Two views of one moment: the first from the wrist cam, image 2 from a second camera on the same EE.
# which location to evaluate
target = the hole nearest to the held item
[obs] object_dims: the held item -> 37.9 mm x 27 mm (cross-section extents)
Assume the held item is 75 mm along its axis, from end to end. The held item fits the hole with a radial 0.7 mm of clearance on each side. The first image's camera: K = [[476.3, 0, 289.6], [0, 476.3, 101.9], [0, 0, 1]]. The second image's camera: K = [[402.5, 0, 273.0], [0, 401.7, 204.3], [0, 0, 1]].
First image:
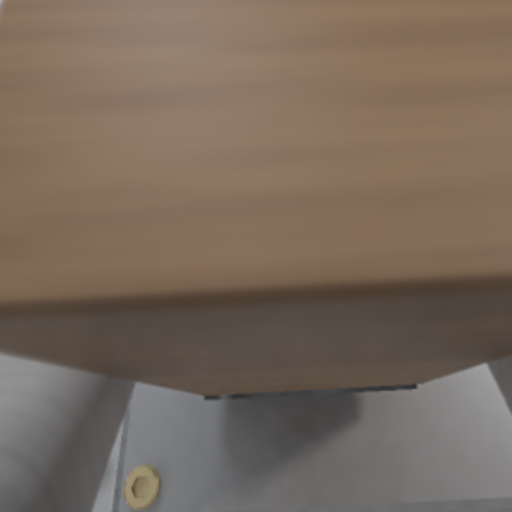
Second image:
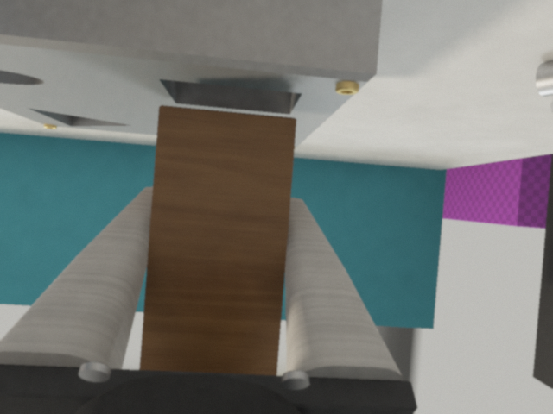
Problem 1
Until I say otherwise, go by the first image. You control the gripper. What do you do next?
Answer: It's lined up and straight, so slide it straight in.
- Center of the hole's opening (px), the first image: (305, 311)
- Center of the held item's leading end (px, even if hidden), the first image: (306, 306)
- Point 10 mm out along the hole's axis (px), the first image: (305, 301)
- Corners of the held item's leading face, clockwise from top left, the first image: (212, 243), (393, 233), (417, 380), (205, 391)
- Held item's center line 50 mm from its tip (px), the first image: (301, 209)
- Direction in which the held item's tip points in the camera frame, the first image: [0.04, 0.55, 0.83]
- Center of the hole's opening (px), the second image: (232, 99)
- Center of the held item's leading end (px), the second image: (230, 120)
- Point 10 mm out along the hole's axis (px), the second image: (230, 131)
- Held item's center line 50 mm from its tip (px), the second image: (218, 281)
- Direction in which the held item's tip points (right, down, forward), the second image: [0.08, -1.00, -0.01]
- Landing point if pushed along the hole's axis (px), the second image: (231, 98)
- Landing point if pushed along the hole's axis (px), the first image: (307, 313)
